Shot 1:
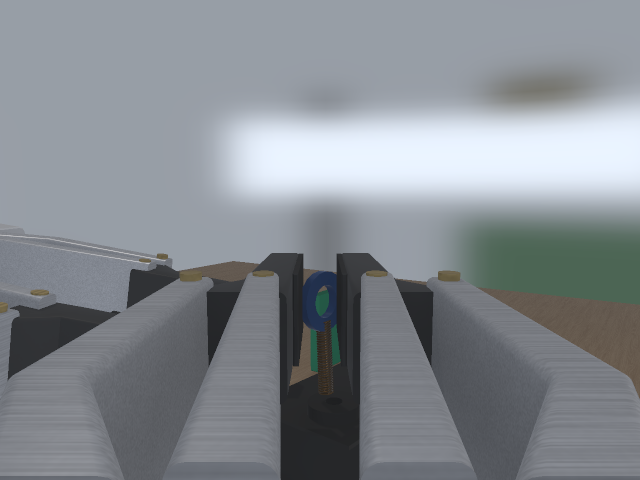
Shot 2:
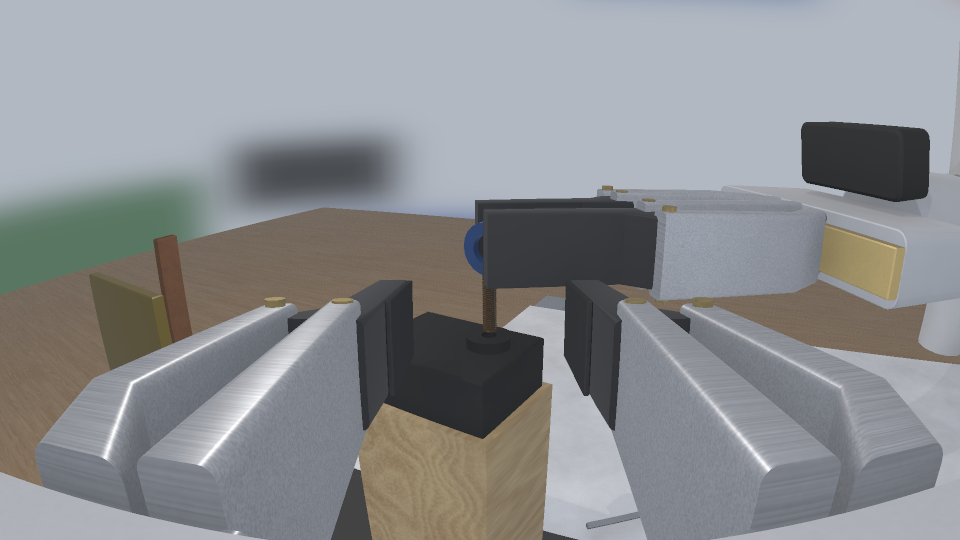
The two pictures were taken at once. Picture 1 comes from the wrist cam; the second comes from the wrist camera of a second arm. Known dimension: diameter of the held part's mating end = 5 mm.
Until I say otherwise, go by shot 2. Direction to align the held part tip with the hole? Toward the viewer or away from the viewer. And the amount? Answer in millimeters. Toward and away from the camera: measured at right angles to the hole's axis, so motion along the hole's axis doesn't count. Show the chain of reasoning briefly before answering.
Shot 2: tip at (489, 329), hole at (488, 334)
Shot 1: tip at (326, 392), hole at (333, 401)
Let g be the gap along the axis, d the offset away from shot 2's camera, and s the offset to the right in shot 2
s ≈ 0.4 mm
In shot 2 it looks 1.7 mm out along the axis: 0.92 g + 0.39 d = 1.7
In shot 1 it looks -2.5 mm across the axis (right is positive): 0.99 d - 0.12 s = -2.5
Solving: g = 2.9 mm, d = -2.5 mm
Final answer: 2.5 mm away

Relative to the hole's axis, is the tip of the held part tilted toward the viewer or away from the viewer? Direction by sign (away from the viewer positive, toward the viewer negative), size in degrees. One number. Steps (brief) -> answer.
If it were straight, the held part would be seen about 68° from end-on
It's seen about 66° from end-on
Its top leans 68 - 66 = 2° toward the viewer, so its tip points away from the viewer
Final answer: 2
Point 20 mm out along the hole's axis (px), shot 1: (333, 340)
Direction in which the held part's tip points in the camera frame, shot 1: [0.04, 1.00, 0.09]
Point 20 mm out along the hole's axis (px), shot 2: (488, 281)
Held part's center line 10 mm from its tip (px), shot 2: (489, 303)
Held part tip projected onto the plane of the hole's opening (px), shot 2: (489, 337)
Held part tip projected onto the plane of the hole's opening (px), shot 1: (326, 401)
